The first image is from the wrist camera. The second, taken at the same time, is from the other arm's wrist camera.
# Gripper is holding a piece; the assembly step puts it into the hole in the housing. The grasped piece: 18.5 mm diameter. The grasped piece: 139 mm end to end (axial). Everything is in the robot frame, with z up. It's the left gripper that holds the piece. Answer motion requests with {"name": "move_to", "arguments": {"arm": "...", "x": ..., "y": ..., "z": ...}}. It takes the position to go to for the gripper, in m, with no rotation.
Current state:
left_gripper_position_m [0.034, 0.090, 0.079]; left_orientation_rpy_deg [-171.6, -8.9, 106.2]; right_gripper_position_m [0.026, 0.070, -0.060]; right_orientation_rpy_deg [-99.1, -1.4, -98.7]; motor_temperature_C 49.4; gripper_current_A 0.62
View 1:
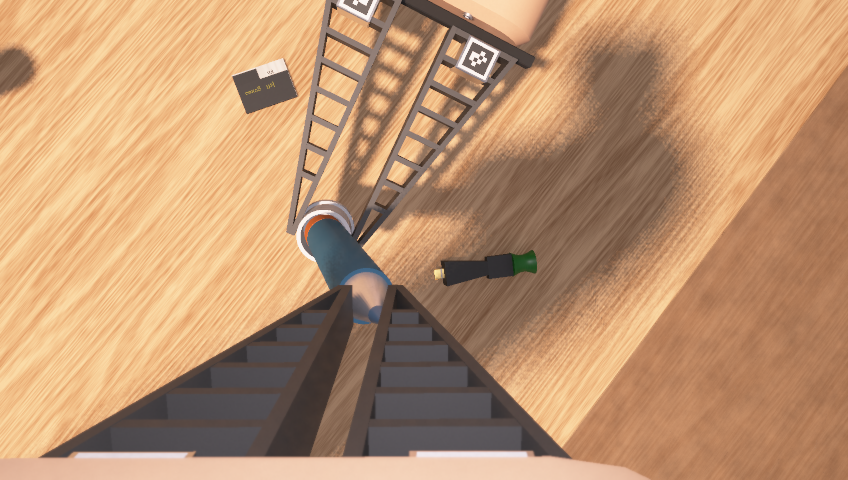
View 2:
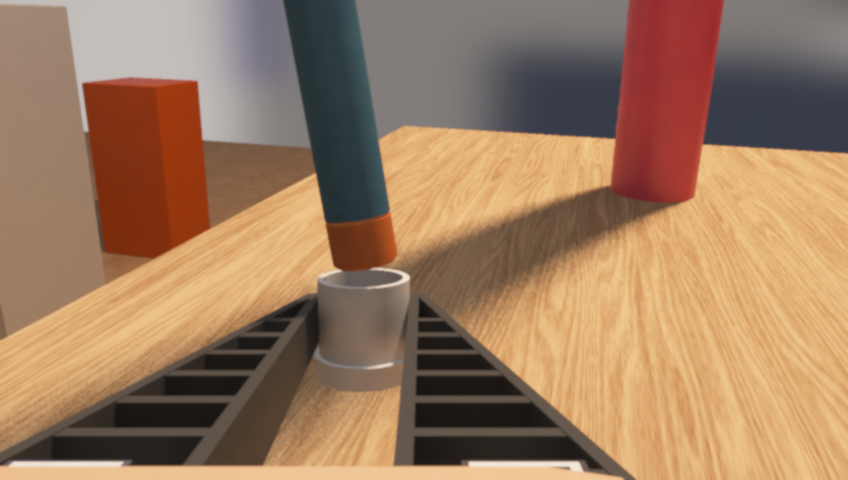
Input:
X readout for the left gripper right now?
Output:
0.034
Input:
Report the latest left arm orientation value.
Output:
[-171.6, -8.9, 106.2]
